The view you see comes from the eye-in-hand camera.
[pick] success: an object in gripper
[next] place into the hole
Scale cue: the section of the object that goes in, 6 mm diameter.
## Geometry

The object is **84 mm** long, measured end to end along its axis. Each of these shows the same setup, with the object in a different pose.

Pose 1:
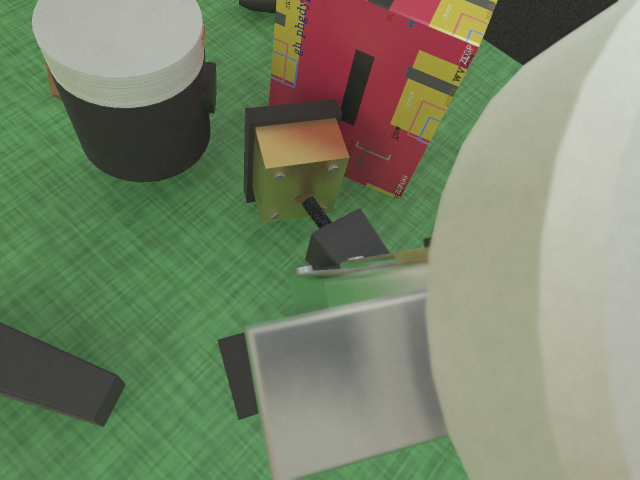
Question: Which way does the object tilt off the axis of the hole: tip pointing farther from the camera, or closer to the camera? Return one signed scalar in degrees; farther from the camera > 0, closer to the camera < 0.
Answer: -4
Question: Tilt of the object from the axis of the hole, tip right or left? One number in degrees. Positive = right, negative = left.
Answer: -18
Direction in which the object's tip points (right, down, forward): [-0.55, -0.77, 0.33]

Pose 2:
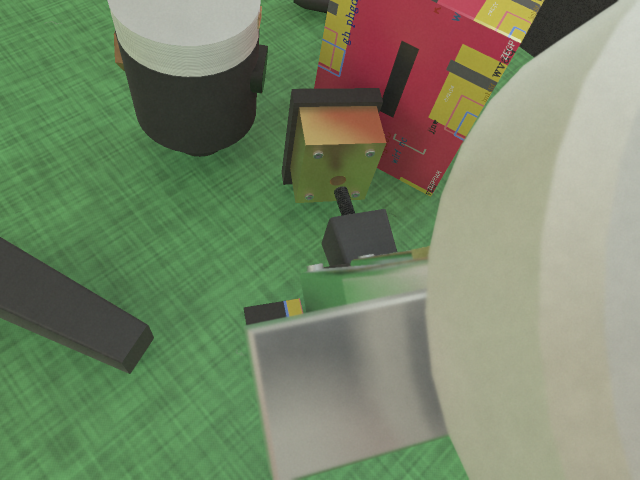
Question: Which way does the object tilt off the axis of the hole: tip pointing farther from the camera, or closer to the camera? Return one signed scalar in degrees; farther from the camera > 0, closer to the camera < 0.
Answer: -3
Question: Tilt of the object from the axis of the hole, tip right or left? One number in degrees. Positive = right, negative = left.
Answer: -6
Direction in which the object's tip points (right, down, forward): [-0.26, -0.87, 0.41]

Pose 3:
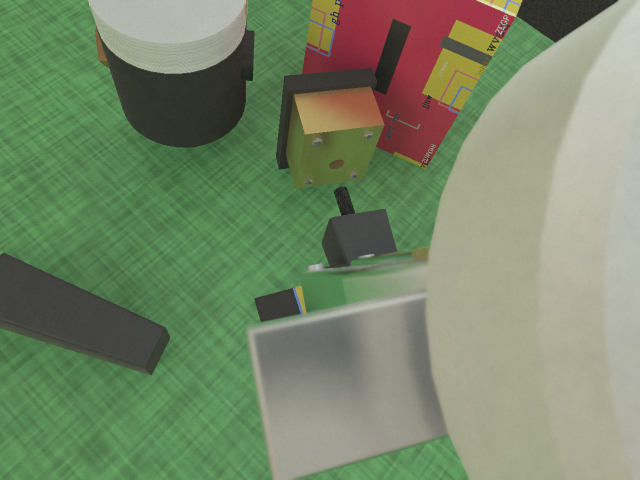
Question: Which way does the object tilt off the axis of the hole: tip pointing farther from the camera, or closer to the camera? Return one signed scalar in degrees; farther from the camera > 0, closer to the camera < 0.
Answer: 2
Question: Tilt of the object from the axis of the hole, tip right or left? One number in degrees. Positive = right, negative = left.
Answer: -1
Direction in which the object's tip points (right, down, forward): [-0.26, -0.87, 0.41]

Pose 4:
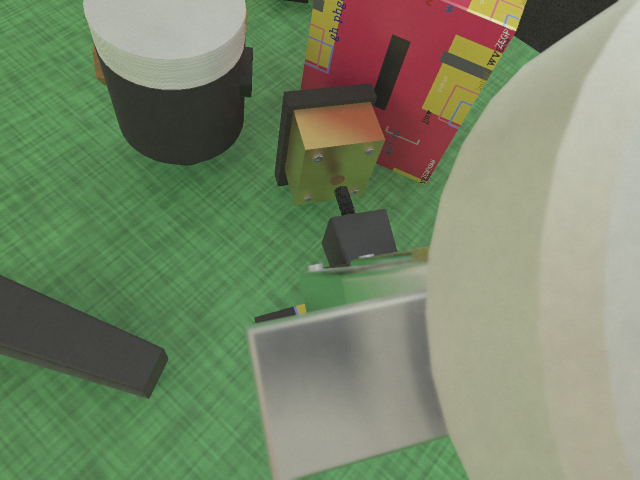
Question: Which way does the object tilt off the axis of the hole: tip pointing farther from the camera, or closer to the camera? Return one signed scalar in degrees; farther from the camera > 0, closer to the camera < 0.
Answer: -1
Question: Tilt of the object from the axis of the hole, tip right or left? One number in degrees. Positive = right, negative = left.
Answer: 0
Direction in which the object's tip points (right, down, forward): [-0.25, -0.88, 0.40]

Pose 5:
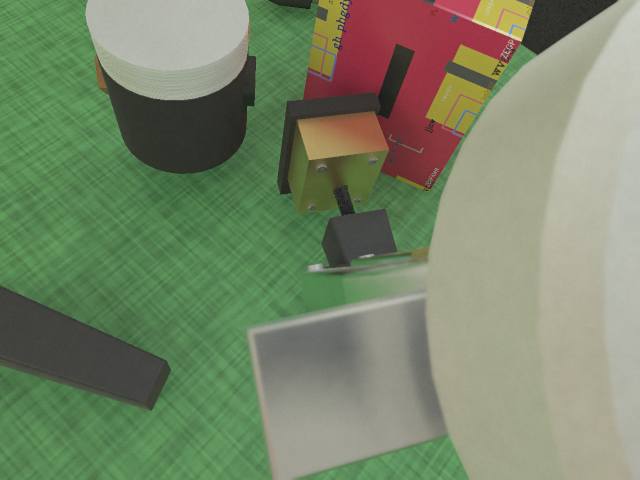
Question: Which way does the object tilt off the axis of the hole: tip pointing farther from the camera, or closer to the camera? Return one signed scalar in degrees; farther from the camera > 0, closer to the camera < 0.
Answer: 0
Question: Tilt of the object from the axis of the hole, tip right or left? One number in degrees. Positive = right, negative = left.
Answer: 0
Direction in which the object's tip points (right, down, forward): [-0.26, -0.87, 0.41]

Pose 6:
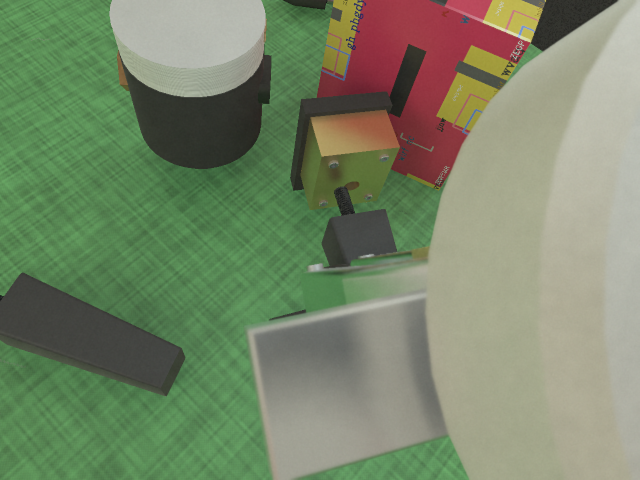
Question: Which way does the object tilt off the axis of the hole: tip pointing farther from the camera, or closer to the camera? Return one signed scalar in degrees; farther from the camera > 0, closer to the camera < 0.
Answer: 0
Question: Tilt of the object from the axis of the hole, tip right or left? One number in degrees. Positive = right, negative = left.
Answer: -1
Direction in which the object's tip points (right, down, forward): [-0.26, -0.87, 0.41]

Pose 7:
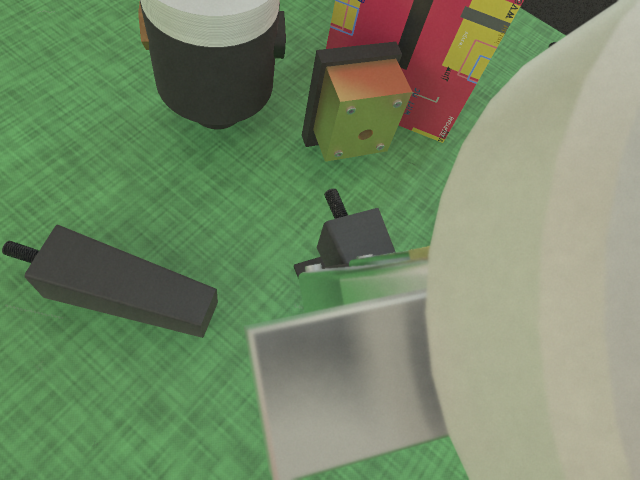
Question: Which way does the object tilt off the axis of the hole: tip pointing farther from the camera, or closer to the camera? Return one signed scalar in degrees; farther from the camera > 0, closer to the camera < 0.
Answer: -1
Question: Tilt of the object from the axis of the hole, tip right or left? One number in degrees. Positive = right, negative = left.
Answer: -3
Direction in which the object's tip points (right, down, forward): [-0.35, -0.85, 0.39]
